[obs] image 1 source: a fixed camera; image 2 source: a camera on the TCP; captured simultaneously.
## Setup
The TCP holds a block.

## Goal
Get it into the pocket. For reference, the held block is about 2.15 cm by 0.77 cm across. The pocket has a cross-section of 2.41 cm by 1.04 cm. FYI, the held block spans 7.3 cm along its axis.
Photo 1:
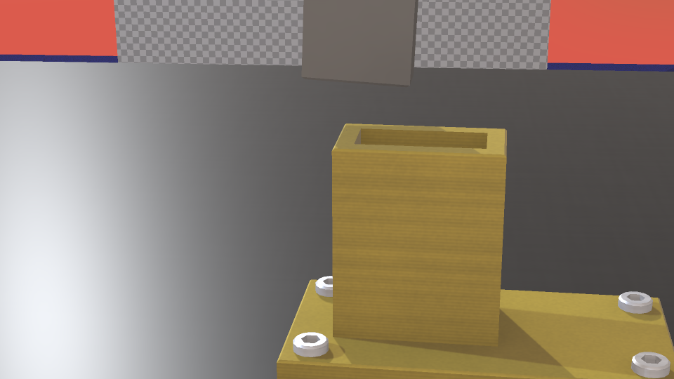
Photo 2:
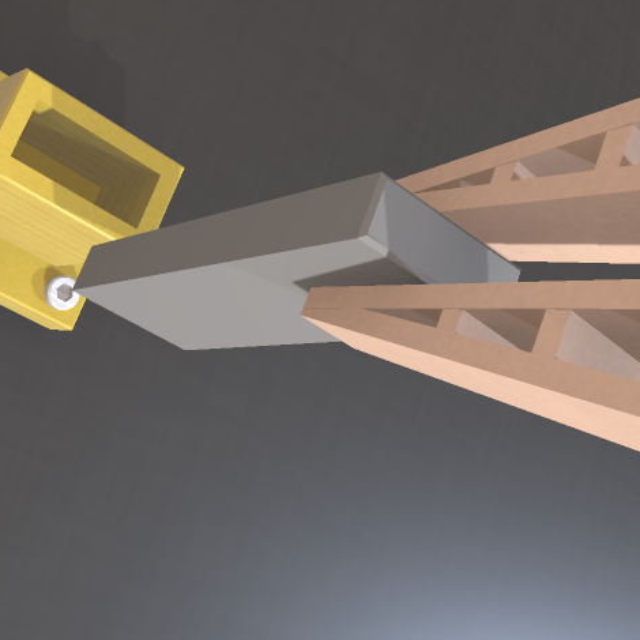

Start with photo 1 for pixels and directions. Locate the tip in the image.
(357, 78)
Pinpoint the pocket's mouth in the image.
(421, 138)
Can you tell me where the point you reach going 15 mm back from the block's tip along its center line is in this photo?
(361, 4)
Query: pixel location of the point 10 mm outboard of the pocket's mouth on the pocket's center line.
(422, 86)
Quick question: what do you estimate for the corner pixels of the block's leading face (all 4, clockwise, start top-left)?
(310, 70), (410, 78), (406, 87), (304, 79)
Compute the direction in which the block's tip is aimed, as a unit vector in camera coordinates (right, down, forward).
[-0.04, 0.93, 0.37]
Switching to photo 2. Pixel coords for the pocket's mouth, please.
(88, 166)
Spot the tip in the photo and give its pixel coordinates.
(137, 299)
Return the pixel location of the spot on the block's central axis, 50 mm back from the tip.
(320, 272)
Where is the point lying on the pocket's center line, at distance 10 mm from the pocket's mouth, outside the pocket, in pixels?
(116, 159)
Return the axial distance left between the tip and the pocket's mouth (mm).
6.8 mm
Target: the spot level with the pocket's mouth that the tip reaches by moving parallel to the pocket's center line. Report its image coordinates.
(118, 299)
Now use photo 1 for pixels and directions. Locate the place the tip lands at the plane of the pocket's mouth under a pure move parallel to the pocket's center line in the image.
(357, 111)
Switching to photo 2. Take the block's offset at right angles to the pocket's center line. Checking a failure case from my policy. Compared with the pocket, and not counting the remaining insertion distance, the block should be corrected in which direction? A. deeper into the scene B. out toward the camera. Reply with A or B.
B
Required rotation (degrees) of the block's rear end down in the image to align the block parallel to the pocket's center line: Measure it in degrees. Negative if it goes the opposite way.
3
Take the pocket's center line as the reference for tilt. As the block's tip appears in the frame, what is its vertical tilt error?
Tip tilted down
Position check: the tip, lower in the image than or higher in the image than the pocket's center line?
Lower
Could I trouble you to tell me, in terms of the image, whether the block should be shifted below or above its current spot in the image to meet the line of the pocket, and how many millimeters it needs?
Above, 22.2 mm
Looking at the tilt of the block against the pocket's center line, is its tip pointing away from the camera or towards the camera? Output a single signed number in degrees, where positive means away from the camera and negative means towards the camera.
1
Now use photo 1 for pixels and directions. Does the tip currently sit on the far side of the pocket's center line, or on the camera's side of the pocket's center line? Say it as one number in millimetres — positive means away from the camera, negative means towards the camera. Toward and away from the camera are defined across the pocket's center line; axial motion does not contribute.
18.5
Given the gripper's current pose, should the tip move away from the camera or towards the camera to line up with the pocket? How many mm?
Towards, 18.5 mm
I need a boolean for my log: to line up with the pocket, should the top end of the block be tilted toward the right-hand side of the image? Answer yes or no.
no
